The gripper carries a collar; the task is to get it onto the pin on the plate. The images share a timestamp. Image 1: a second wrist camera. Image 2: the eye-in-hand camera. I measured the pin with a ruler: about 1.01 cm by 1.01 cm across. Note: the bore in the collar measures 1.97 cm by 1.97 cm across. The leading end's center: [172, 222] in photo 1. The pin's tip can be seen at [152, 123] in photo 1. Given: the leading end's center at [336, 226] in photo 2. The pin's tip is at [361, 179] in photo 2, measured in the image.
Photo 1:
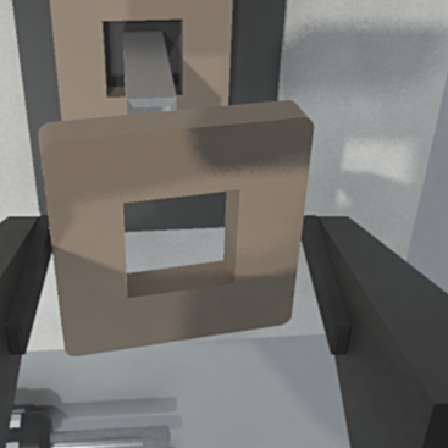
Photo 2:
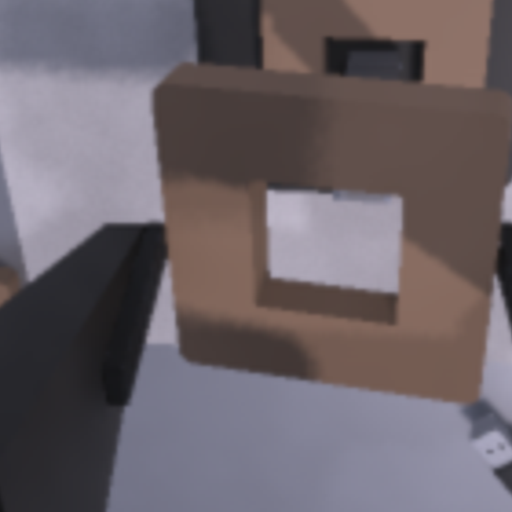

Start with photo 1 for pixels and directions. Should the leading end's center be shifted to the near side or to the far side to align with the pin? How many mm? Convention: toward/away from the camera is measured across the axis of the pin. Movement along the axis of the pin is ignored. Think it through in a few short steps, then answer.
Photo 1: leading end at [172, 222], pin at [152, 123]
Photo 2: leading end at [336, 226], pin at [361, 179]
Let g be the gap along the axis, d the offset away from photo 1's camera, and s the offset to the right in photo 1
s ≈ 1.1 mm
In photo 1 it looks 17.9 mm out along the axis: 0.41 g + 0.91 d - 0.01 s = 17.9
In photo 2 it looks 6.7 mm out along the axis: 0.48 g - 0.86 d + 0.18 s = 6.7
Solving: g = 27.0 mm, d = 7.5 mm
So: Near side, 7.5 mm
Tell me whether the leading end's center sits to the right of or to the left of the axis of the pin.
Right
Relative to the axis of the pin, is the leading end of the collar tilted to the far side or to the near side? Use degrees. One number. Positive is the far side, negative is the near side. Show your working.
If it were straight, the collar would be seen about 33° from end-on
It's seen about 35° from end-on
Its back end leans 35 - 33 = 2° to the far side, so its leading end points to the near side
So: -2
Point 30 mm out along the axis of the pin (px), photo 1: [162, 197]
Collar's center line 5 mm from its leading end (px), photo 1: [179, 238]
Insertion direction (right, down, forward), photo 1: [-0.09, -0.56, 0.82]
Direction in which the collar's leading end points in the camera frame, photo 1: [-0.22, -0.55, 0.80]
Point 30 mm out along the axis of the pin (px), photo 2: [349, 283]
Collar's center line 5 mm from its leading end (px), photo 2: [328, 245]
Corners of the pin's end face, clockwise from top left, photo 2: [339, 158], [384, 160], [383, 199], [339, 198]
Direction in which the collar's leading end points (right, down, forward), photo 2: [0.22, -0.53, 0.82]
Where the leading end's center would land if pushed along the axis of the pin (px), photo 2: [350, 139]
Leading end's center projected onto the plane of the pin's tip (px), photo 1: [162, 155]
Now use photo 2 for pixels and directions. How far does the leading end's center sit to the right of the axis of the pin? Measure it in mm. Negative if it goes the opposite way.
-2.7
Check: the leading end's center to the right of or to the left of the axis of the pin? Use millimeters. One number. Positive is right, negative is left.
-2.7
